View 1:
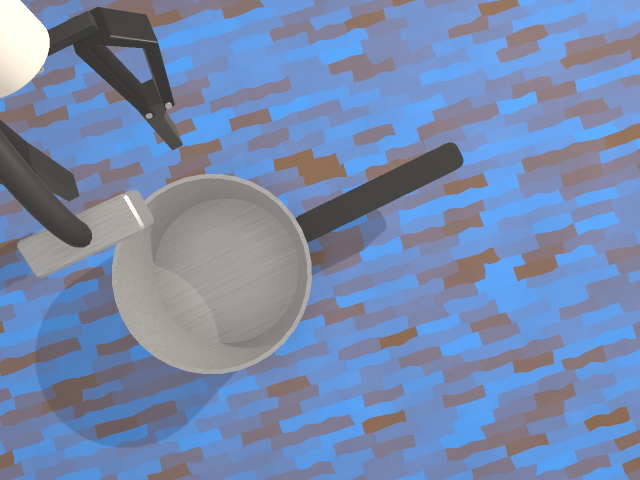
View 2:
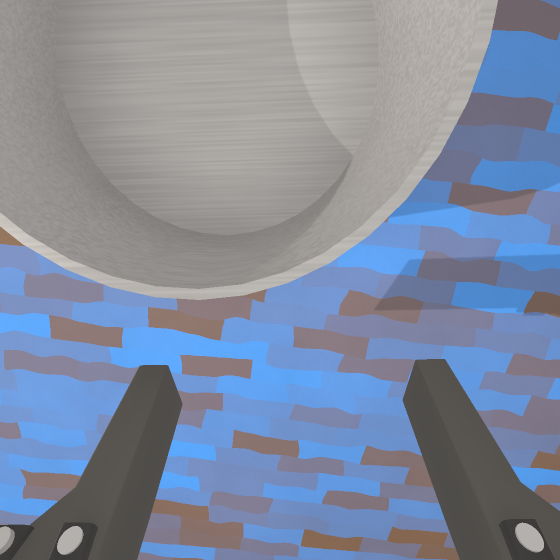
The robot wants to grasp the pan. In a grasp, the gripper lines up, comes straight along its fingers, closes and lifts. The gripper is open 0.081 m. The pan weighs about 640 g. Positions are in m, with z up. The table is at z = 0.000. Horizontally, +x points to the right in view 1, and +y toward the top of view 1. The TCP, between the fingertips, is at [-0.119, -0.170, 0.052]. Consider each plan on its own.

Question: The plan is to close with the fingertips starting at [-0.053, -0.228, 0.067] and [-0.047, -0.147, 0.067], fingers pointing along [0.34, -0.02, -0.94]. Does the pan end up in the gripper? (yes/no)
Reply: no

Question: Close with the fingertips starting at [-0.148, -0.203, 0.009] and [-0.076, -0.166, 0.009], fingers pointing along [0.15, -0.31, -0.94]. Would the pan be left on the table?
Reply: Yes.
